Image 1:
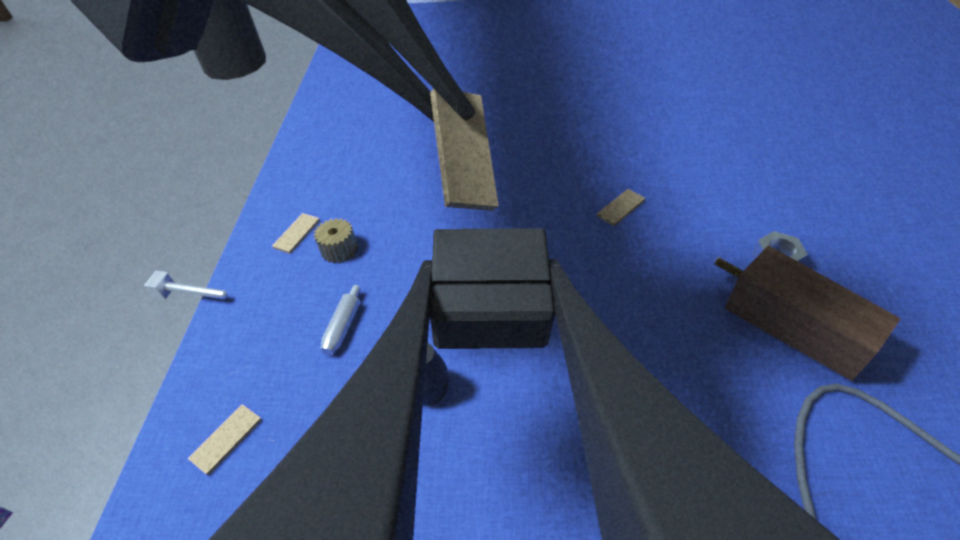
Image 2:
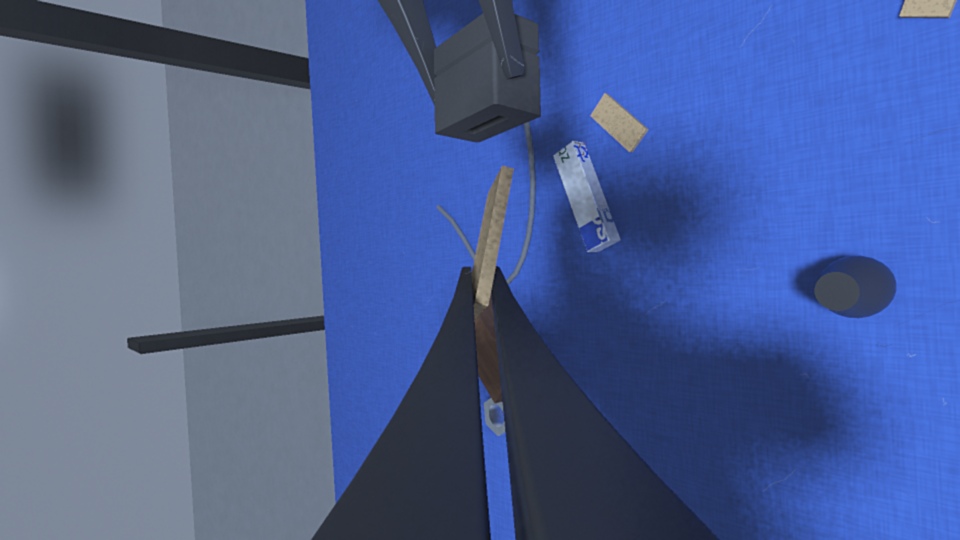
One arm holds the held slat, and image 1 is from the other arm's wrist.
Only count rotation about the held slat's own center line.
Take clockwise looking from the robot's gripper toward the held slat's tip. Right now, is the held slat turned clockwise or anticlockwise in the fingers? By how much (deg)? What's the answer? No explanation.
clockwise, 11°

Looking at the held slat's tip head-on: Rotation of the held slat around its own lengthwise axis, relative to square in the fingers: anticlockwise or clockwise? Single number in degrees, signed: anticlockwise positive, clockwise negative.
+11
